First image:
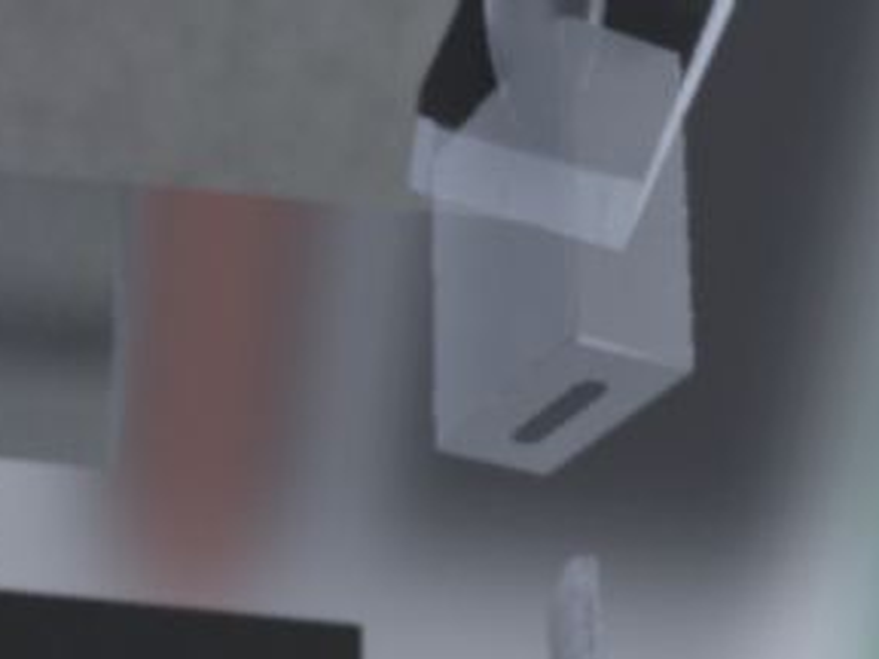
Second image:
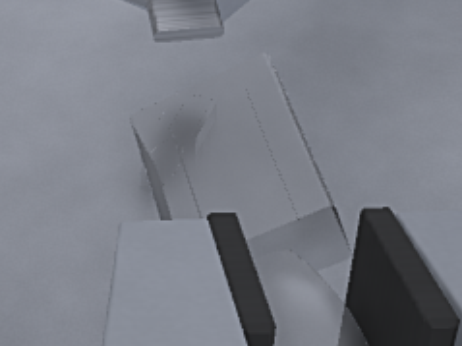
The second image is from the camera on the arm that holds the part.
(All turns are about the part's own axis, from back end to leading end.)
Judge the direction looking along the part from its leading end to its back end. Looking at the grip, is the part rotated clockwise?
yes
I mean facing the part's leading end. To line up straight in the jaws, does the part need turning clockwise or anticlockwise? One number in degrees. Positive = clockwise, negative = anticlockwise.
-23.9
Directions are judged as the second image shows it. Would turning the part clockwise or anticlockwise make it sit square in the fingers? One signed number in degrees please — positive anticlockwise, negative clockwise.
-23.9
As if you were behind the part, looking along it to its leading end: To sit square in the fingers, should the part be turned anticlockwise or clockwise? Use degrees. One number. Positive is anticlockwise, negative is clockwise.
-23.9
